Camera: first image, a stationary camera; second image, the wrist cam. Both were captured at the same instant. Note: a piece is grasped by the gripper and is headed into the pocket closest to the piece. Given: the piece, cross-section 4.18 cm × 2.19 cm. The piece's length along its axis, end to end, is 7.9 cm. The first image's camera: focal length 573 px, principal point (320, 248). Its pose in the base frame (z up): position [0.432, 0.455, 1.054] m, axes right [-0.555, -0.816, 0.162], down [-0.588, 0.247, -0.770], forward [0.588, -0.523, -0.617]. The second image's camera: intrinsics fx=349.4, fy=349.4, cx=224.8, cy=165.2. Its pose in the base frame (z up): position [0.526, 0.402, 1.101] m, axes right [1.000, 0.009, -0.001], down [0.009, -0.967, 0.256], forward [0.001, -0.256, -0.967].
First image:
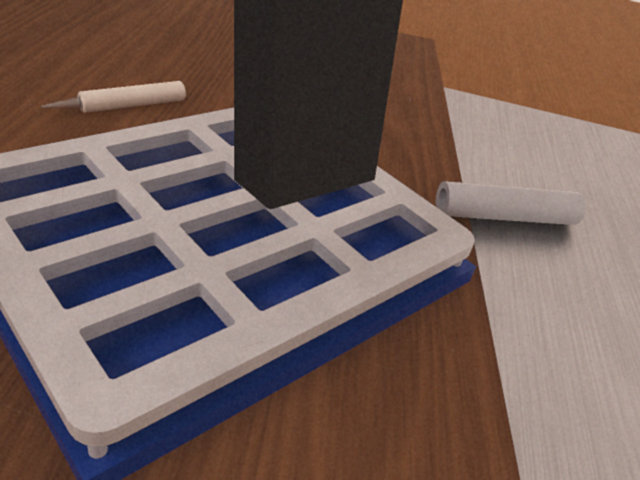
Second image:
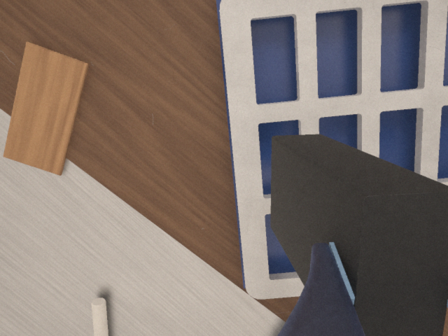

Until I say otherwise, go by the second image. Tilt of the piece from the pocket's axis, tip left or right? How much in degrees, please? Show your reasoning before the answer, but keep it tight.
Tip at (295, 182)
50 mm back along its center line: (346, 230)
If it were straight, that would be at (328, 233)
The difference has a component of 18.0 px right
At about 3.37 px/mm, that's 18.0 / 3.37 = 5.3 mm
Its back end leans asin(5.3 / 50) = 6° that way, so its tip points left
=> Left, 6°
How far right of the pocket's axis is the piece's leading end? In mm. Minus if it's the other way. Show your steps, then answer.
Tip at (295, 182), pocket at (281, 160)
Gap along the axis ≈ 40.1 mm
Pushed straight in, it lands at (281, 160)
Its miss has a component of 0.1 px left
Scale that way ≈ 1.83 px/mm
Offset = 0.1 / 1.83 = 0.1 mm
=> -0.1
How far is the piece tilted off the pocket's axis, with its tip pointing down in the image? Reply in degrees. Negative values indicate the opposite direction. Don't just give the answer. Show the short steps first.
Tip at (295, 182)
50 mm back along its center line: (346, 230)
If it were straight, that would be at (328, 233)
The difference has a component of 2.9 px up in the image
At about 3.1 px/mm, that's 2.9 / 3.1 = 0.9 mm
Its back end leans asin(0.9 / 50) = 1° that way, so its tip points down in the image
=> 1
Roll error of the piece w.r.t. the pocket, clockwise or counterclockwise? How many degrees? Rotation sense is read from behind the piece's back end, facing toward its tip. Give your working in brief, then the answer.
Across its tip, its midline runs from (294, 227) to (297, 134)
Matched to the pocket, that would run from (297, 226) to (293, 135)
So it's rolled about 5° clockwise
=> Clockwise, 5°
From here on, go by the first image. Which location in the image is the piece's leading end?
(306, 179)
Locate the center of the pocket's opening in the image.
(289, 271)
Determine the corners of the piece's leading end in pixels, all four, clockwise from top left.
(232, 178), (336, 154), (376, 179), (269, 210)
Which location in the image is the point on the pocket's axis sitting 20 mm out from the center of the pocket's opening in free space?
(297, 228)
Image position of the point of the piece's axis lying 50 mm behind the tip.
(319, 17)
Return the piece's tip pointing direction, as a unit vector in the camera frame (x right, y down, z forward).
[-0.09, 0.82, 0.56]
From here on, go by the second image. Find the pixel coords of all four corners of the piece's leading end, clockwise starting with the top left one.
(271, 135), (322, 133), (317, 225), (270, 228)
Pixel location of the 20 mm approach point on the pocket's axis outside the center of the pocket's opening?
(287, 170)
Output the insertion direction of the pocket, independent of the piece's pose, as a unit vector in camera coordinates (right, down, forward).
[0.00, -0.26, 0.97]
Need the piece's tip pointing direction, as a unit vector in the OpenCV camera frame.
[-0.11, -0.24, 0.97]
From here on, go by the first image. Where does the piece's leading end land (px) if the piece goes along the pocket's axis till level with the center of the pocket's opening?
(289, 271)
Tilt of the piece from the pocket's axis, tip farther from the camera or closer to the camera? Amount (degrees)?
Closer, 4°
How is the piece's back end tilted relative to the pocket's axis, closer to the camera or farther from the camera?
Farther
